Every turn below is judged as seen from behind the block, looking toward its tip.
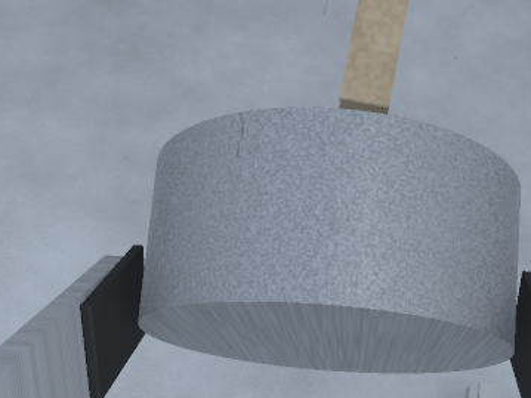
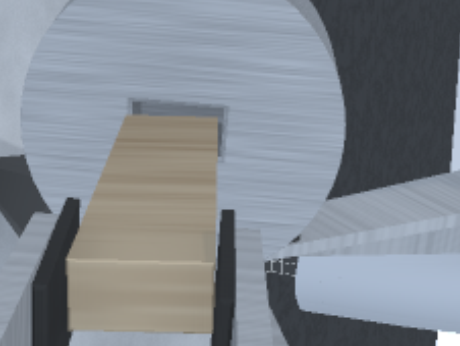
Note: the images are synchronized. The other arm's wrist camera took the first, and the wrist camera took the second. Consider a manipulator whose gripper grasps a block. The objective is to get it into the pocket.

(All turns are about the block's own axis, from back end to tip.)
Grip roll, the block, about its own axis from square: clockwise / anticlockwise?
Anticlockwise
